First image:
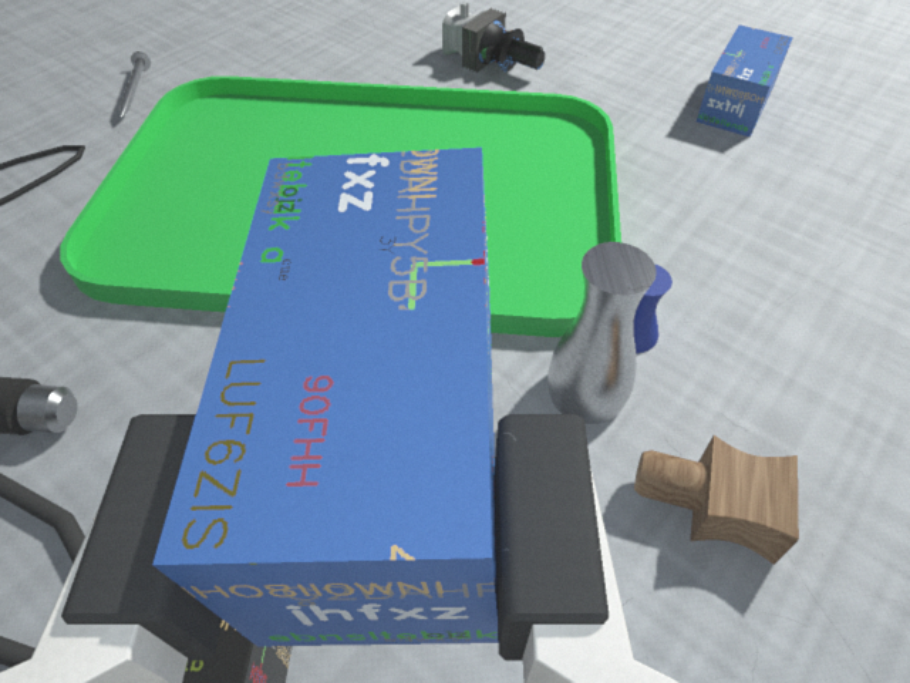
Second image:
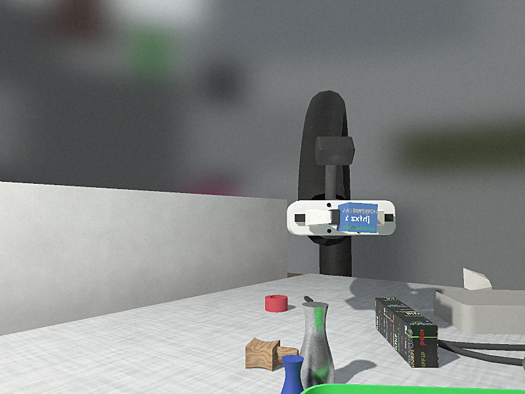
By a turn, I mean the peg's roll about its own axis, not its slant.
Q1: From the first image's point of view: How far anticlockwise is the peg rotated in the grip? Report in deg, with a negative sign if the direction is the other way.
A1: 4
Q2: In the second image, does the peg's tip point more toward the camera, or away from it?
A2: toward
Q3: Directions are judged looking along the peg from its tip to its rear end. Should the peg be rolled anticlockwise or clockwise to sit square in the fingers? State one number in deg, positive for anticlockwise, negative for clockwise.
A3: 4
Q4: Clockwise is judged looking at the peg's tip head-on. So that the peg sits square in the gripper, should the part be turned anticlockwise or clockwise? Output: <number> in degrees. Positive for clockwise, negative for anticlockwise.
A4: -4
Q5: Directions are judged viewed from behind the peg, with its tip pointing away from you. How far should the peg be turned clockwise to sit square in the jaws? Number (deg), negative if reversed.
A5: 4
